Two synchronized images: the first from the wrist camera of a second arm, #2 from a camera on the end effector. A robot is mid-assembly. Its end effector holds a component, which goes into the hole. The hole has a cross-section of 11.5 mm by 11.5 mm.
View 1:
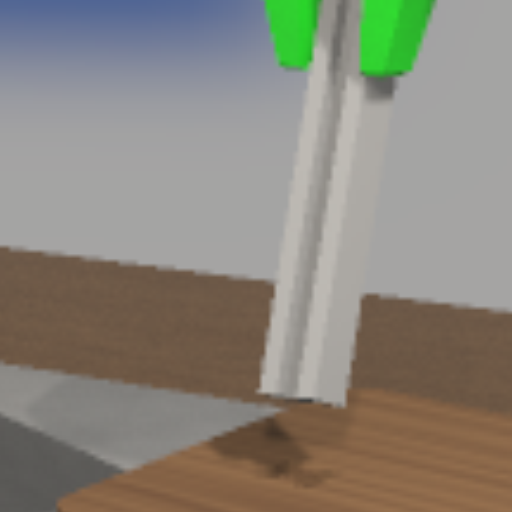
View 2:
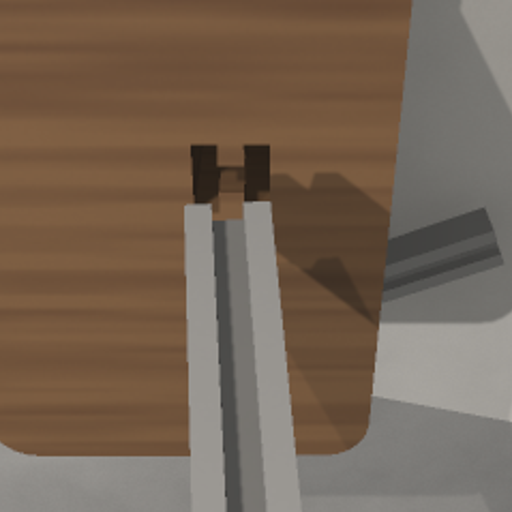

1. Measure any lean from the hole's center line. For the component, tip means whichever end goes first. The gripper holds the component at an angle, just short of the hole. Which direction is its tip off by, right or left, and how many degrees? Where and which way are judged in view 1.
Left, 6 degrees
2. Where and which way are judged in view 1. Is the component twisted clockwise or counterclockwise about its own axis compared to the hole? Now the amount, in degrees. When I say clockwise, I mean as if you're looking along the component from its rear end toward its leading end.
0°
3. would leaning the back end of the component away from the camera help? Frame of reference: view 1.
no
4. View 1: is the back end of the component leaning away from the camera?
yes
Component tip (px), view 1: [301, 400]
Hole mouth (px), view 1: [298, 474]
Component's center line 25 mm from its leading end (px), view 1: [324, 260]
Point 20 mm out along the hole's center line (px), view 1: [303, 365]
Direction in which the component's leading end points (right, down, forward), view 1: [-0.16, 0.99, -0.03]
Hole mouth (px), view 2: [231, 179]
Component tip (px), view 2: [228, 229]
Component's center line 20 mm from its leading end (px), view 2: [236, 360]
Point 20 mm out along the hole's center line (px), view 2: [226, 256]
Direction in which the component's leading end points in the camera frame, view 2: [-0.08, -0.82, 0.57]
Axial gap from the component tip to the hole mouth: 14 mm
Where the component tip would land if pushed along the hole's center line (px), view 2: [231, 179]
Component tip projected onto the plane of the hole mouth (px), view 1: [298, 473]
